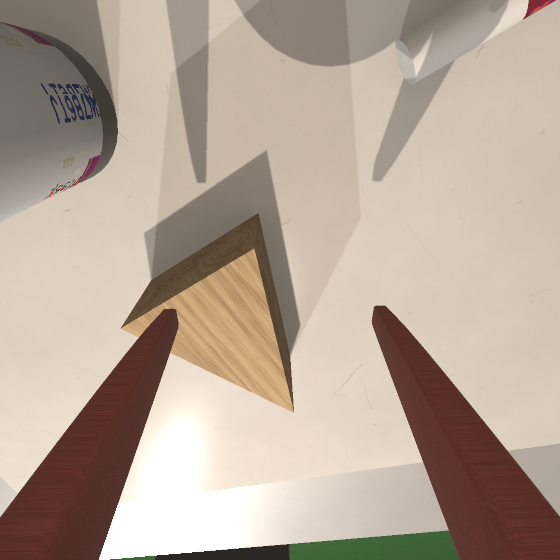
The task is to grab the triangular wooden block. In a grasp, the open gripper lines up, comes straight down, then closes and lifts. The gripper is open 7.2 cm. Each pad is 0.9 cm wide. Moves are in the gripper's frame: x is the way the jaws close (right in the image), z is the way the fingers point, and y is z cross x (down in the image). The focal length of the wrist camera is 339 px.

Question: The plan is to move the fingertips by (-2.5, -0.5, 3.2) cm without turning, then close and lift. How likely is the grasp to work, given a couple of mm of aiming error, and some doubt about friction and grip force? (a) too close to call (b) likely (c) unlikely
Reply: a
